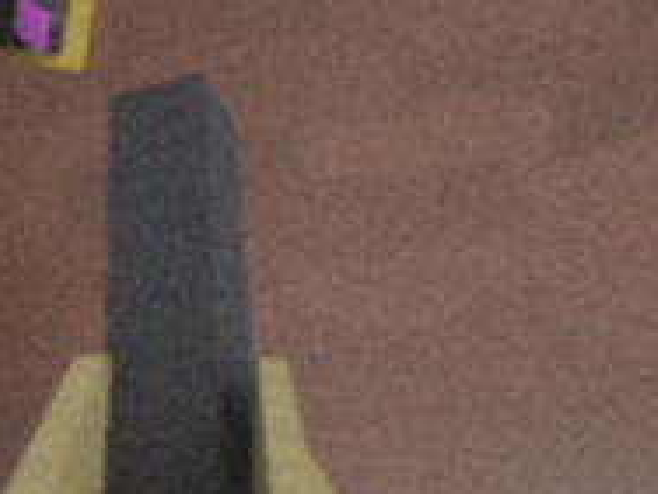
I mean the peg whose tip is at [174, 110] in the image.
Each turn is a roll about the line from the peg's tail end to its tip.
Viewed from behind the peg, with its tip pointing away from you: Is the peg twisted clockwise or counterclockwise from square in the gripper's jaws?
counterclockwise
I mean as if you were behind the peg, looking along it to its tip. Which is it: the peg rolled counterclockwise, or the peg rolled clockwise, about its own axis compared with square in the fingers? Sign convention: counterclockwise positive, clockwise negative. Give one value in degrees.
+20
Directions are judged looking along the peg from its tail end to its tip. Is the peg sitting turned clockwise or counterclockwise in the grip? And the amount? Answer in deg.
20 degrees counterclockwise
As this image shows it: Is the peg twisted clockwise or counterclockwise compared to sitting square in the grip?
counterclockwise
